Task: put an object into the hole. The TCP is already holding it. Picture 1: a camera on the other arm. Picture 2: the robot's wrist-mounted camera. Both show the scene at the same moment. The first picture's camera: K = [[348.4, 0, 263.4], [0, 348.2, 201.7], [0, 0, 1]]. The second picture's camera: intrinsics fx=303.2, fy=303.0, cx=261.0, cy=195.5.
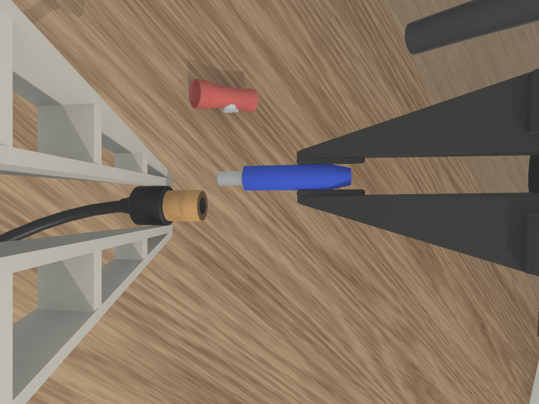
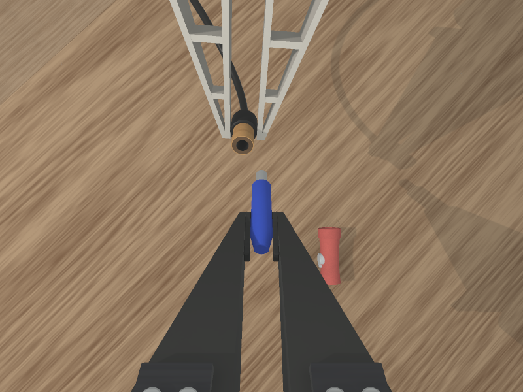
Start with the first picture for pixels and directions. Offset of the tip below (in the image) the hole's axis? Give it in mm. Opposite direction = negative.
-10
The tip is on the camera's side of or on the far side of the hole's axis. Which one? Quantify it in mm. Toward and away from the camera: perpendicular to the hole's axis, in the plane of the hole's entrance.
16 mm to the far side
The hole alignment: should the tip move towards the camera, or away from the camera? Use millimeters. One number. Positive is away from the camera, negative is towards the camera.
-16
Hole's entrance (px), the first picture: (202, 205)
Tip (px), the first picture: (217, 178)
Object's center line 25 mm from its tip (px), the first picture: (281, 177)
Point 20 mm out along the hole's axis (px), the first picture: (259, 205)
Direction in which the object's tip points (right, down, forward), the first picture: [-0.98, 0.00, 0.20]
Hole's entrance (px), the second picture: (242, 145)
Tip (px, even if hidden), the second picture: (261, 173)
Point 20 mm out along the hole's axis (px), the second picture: (240, 170)
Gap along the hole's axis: 0 mm
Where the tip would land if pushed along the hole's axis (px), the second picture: (261, 172)
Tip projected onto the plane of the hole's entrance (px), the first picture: (217, 178)
